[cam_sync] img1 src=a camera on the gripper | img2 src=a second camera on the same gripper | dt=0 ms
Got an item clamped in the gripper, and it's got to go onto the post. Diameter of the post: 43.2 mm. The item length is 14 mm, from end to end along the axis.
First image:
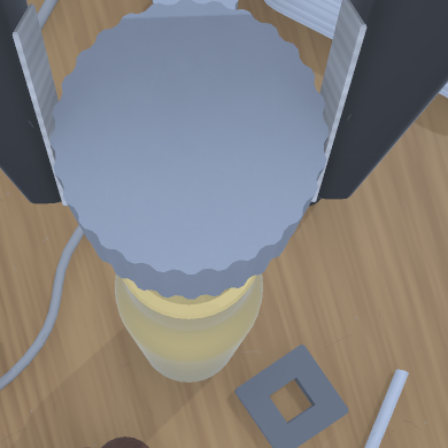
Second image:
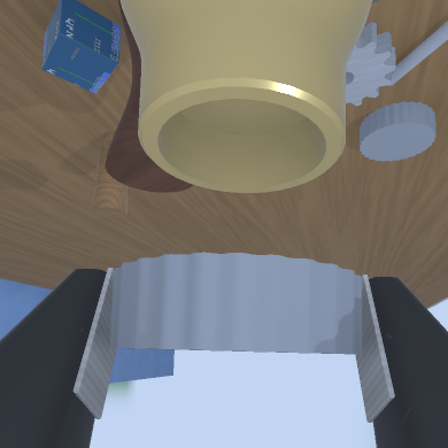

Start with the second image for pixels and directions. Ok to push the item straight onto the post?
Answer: Yes. It's lined up and straight, so guide it straight on.

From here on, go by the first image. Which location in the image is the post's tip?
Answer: (188, 243)

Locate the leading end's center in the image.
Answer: (188, 184)

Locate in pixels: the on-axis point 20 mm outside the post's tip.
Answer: (188, 204)

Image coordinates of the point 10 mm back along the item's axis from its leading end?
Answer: (188, 152)

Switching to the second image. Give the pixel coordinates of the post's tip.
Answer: (242, 153)

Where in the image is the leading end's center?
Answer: (239, 283)

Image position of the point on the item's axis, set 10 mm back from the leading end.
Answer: (237, 331)

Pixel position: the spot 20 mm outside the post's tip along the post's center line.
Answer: (240, 244)

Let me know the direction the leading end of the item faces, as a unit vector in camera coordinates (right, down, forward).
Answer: [0.03, -0.99, 0.11]

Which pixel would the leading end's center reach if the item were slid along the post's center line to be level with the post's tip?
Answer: (242, 154)

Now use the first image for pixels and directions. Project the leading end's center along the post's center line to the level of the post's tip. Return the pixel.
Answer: (188, 245)

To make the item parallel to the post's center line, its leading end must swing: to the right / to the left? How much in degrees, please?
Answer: left, 0.4°
